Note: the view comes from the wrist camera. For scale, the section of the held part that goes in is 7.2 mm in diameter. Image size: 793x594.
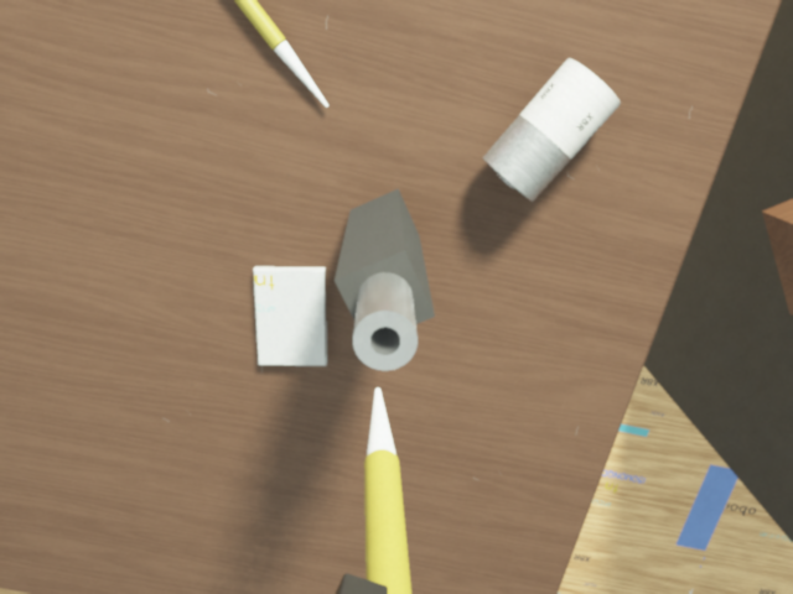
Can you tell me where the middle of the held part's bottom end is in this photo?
[377, 390]
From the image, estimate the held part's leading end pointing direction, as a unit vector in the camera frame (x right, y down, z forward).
[-0.05, -0.34, 0.94]
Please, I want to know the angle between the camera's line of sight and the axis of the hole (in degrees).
23°
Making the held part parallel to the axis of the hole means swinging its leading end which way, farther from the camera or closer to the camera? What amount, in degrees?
farther, 1°
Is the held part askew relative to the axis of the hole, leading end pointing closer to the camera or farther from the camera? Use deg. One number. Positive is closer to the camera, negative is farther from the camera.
+1
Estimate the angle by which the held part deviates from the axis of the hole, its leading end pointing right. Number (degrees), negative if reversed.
-2
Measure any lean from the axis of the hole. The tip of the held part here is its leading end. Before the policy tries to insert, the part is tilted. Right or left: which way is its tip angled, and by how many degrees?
Left, 2 degrees
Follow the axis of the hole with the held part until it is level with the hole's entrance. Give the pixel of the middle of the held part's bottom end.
[378, 357]
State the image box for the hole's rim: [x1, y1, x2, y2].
[370, 326, 400, 355]
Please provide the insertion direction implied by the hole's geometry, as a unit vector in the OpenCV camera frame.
[-0.02, -0.33, 0.95]
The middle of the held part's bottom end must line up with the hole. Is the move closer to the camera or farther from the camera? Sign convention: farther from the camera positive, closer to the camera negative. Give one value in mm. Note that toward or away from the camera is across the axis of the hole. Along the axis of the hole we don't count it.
-6
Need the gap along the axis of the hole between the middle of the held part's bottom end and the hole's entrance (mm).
23 mm
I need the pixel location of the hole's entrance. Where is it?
[385, 341]
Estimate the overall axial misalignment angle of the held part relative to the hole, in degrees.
2°
